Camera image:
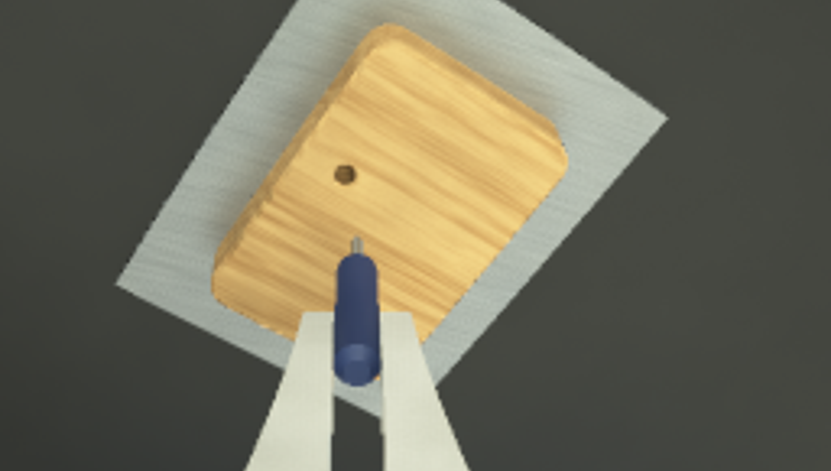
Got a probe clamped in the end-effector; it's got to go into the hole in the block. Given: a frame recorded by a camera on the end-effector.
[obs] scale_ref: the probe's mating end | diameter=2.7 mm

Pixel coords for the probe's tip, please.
[357, 235]
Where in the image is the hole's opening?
[344, 176]
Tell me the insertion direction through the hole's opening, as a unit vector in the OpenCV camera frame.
[-0.02, -0.57, 0.82]
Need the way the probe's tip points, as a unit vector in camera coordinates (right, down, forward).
[0.00, -0.45, 0.89]
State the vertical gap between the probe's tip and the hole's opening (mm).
21.2
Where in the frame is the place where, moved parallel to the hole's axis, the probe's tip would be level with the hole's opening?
[355, 189]
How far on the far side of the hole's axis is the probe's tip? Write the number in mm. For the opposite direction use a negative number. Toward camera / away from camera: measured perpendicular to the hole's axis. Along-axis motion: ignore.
3.7
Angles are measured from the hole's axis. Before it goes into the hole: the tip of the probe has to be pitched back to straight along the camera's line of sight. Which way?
Toward the lens
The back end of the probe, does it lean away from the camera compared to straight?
No
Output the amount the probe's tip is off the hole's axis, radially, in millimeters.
4.5
